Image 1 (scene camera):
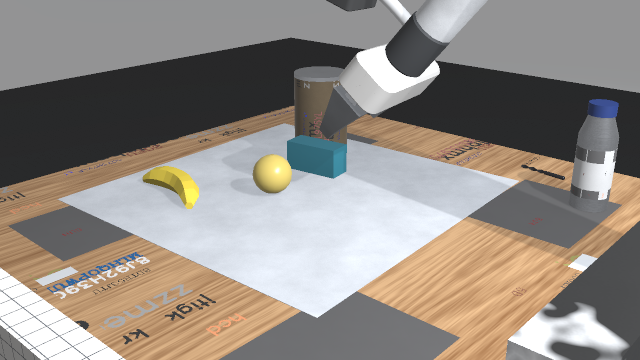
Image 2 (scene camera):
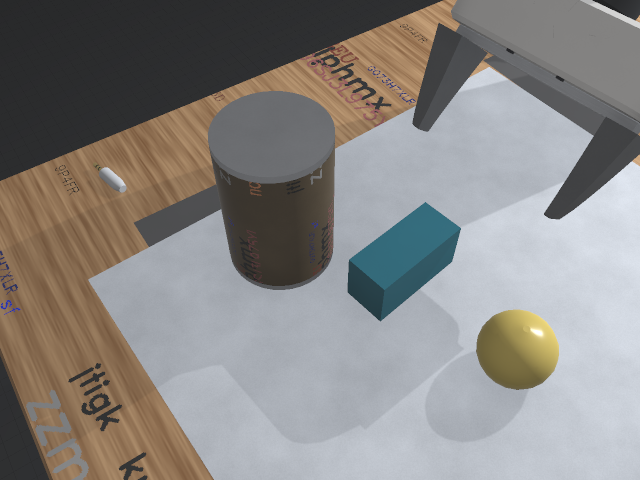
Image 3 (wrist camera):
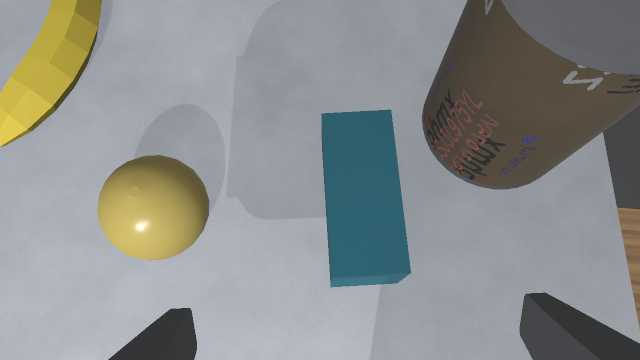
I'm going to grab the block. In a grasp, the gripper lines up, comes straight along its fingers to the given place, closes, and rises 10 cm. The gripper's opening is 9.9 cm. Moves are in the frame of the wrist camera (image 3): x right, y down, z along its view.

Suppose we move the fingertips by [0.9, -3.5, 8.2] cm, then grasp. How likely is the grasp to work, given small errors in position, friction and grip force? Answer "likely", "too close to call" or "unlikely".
likely

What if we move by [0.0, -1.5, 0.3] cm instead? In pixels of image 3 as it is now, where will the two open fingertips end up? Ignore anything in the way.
[197, 276] and [517, 262]

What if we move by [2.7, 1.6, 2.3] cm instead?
[288, 351] and [568, 339]

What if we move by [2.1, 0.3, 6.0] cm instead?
[282, 287] and [509, 277]
